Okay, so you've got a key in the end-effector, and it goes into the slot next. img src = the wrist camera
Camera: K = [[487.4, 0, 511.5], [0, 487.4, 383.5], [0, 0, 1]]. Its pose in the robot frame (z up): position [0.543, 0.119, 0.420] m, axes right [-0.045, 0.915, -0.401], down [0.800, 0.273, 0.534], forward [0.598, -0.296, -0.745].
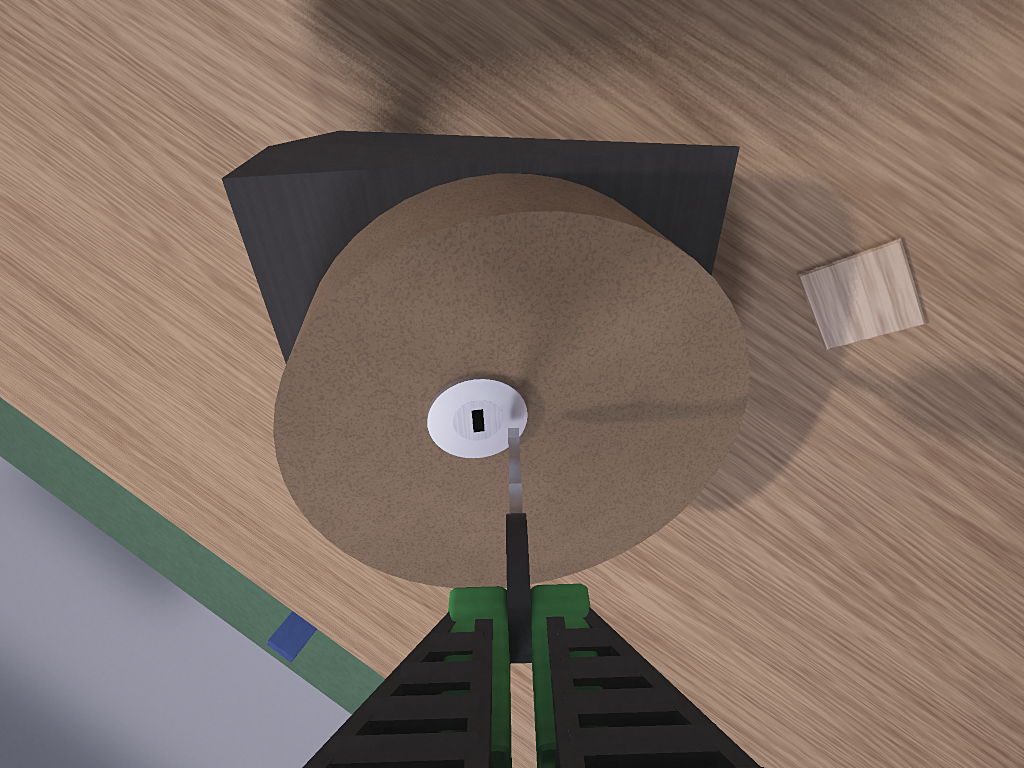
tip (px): (513, 431)
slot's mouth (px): (478, 420)
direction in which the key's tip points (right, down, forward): [-0.02, -0.57, 0.82]
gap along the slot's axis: 3.5 mm
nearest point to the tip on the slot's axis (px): (479, 429)
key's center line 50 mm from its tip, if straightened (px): (561, 615)
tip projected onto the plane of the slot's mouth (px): (511, 422)
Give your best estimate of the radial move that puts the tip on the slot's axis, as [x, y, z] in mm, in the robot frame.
[-1.4, -7.3, 4.7]
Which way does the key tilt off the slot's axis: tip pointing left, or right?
right
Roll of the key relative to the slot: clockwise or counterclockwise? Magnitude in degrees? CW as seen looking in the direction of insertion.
0°
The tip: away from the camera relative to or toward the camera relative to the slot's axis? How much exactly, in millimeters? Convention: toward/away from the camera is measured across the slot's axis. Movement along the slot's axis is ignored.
away, 2.9 mm
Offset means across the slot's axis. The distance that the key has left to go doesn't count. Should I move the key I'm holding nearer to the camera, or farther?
I should move it nearer.
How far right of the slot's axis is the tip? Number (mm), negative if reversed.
8.3
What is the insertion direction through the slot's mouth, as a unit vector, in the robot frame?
[0.04, -0.54, -0.84]
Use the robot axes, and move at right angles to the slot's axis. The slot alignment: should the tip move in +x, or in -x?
-x
